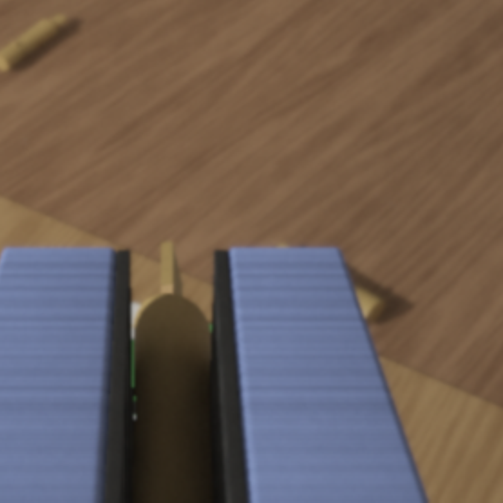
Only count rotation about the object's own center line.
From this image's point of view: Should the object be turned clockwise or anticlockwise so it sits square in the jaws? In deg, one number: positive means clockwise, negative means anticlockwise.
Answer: 11

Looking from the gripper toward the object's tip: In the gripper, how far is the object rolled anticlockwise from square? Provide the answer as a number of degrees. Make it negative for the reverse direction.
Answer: 11
